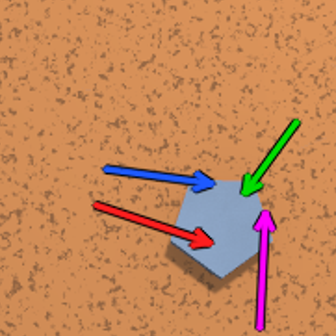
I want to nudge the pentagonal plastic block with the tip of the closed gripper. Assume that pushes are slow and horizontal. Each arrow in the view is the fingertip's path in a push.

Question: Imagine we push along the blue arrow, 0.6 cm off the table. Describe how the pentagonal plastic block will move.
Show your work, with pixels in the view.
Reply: The push goes from (106, 169) to (210, 183).
In the view, it goes mostly right.
The center of mass is at (220, 225).
The push's line passes above the center of mass.
Pushing right, above the center of mass, turns it clockwise.
Answer: It slides, and turns clockwise by about 25° (seen from above).
